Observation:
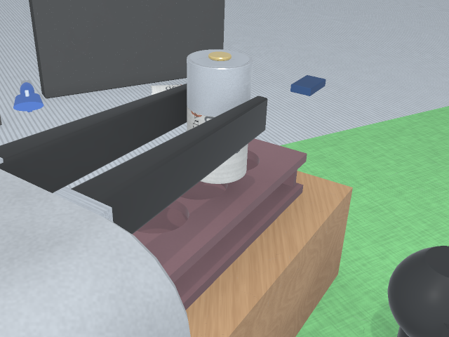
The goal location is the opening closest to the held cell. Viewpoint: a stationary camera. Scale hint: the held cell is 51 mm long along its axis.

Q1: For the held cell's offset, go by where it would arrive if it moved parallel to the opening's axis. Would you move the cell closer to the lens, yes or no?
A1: No
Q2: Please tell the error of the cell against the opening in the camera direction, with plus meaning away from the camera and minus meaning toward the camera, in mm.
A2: -1.7 mm
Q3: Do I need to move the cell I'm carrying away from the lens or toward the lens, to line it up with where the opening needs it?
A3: I need to move it away from the lens.
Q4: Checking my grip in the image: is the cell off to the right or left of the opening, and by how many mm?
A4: Right, 8.2 mm
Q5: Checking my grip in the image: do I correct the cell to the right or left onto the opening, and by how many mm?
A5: Left, 8.2 mm
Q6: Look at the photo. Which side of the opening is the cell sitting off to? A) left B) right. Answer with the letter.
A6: B
